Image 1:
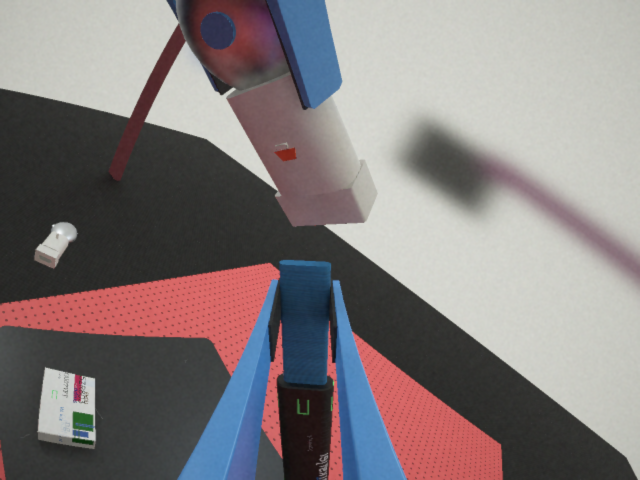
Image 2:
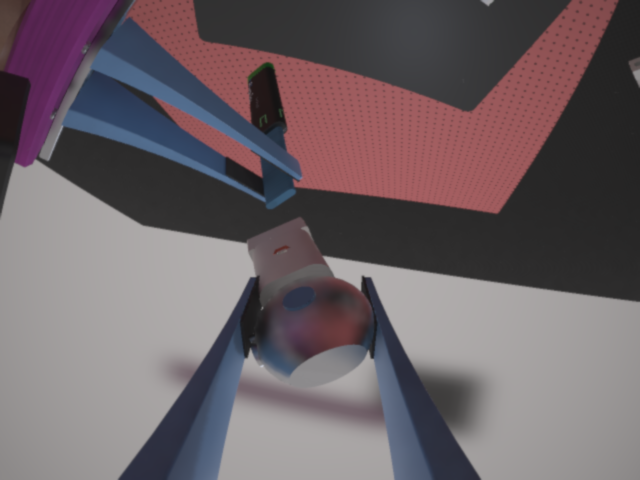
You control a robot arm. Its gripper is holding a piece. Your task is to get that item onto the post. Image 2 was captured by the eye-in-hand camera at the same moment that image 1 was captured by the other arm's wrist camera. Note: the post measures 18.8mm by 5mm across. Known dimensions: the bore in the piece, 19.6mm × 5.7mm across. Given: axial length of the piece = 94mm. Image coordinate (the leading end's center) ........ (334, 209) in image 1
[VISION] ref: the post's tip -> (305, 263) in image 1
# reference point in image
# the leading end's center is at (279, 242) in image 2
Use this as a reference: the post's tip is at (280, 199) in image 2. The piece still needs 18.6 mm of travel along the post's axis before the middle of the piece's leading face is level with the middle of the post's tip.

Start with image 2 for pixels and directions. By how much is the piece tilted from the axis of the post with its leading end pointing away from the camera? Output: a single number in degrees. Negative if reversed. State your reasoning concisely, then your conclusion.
If it were straight, the piece would be seen about 55° from end-on
It's seen about 23° from end-on
Its back end leans 55 - 23 = 32° toward the camera, so its leading end points away from the camera
Final answer: +32

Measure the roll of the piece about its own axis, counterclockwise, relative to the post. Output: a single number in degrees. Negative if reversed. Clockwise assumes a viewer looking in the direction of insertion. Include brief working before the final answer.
Across its leading end, its midline runs from (252, 253) to (306, 230)
Matched to the post, that would run from (259, 262) to (300, 221)
So it's rolled about 23° clockwise
Final answer: -23

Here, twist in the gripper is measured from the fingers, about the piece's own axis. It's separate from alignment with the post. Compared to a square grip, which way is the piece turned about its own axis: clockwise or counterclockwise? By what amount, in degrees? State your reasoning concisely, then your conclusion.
Across its leading end, its midline runs from (252, 253) to (306, 230)
Square in the fingers, that would run from (250, 244) to (308, 239)
So it's rolled about 20° counterclockwise
Final answer: counterclockwise, 20°

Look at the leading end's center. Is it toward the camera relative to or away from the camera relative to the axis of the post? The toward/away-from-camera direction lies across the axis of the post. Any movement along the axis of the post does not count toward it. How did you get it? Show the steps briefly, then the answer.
Image 2: leading end at (279, 242), post at (280, 199)
Image 1: leading end at (334, 209), post at (305, 263)
Let g be the gap along the axis, d the offset away from image 2's camera, and s the offset to the right in image 2
s ≈ -4.1 mm
In image 2 it looks 21.4 mm out along the axis: 0.74 g + 0.67 d + 0.01 s = 21.4
In image 1 it looks 10.6 mm across the axis (right is positive): 0.66 d - 0.75 s = 10.6
Solving: g = 18.7 mm, d = 11.4 mm
Final answer: away
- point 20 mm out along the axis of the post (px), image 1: (305, 209)
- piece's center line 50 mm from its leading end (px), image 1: (273, 85)
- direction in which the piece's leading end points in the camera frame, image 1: [0.39, 0.71, 0.59]
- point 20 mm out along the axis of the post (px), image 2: (285, 229)
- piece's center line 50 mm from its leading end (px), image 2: (297, 290)
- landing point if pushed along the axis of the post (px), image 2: (275, 214)
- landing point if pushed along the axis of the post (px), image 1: (333, 257)
